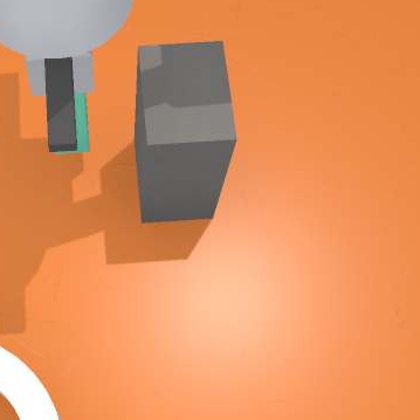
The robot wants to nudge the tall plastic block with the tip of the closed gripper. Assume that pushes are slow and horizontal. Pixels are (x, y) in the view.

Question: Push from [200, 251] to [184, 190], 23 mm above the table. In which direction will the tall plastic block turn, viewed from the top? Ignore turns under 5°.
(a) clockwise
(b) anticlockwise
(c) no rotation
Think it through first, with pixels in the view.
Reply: In the view, it goes mostly up.
The center of mass is at [178, 139]. Projected to the push's height, it's at [176, 157].
The push's line passes through the center of mass.
Pushing up, through the center of mass, slides it with almost no turn.
Answer: c
